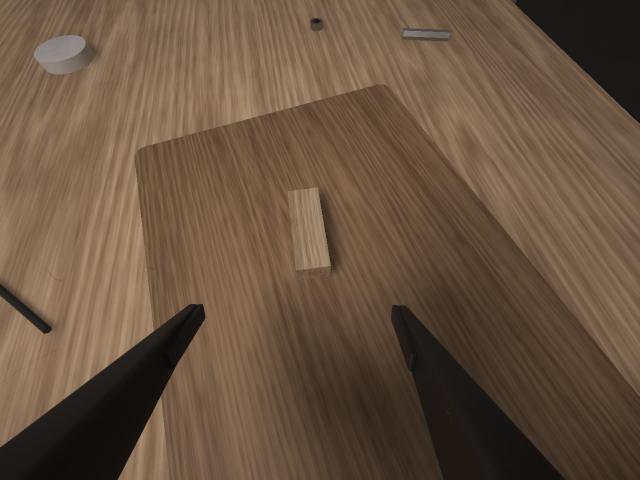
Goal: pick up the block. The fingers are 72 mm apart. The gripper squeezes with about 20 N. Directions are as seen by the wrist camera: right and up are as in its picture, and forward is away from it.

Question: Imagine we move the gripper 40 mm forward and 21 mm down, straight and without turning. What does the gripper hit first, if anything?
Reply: Nothing

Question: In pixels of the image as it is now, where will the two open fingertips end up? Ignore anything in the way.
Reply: (236, 330) and (372, 331)

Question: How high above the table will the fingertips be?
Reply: 15 mm

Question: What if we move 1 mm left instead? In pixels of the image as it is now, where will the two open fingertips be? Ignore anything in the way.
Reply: (203, 310) and (389, 311)

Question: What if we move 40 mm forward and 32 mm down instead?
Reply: (236, 351) and (371, 352)
